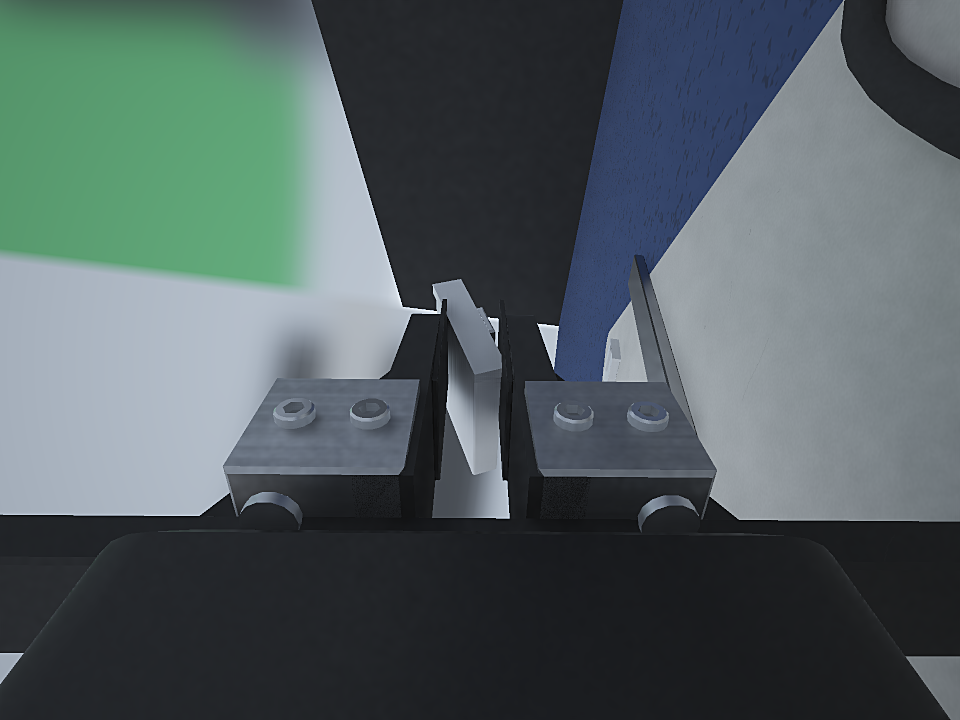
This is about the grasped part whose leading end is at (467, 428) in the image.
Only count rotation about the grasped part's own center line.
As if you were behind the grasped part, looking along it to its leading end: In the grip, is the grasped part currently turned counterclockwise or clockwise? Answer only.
counterclockwise
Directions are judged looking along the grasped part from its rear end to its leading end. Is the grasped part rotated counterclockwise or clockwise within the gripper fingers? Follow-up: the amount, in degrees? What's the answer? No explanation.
counterclockwise, 18.8°
